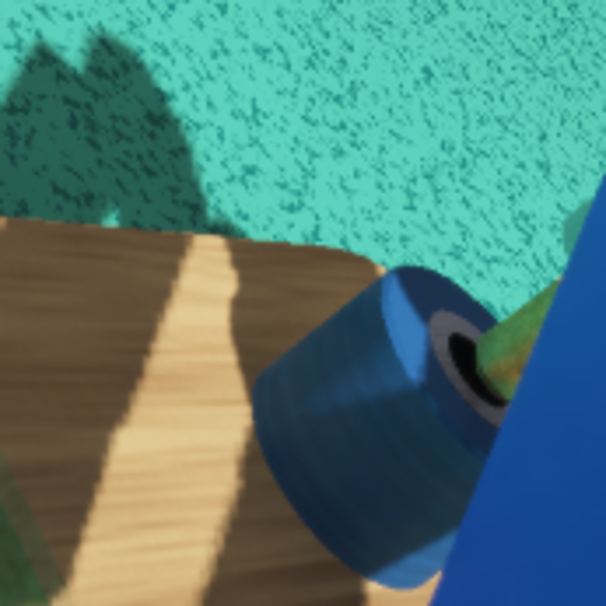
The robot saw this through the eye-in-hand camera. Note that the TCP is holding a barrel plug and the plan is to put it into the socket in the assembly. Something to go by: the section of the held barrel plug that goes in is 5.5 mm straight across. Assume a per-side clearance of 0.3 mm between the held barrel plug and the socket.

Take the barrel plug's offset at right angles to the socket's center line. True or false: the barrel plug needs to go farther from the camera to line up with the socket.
True

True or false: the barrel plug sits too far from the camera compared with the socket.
False

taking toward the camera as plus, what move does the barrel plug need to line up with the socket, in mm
-1.6 mm

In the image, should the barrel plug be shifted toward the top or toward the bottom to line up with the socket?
Toward the top

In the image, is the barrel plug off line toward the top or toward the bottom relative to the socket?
Toward the bottom
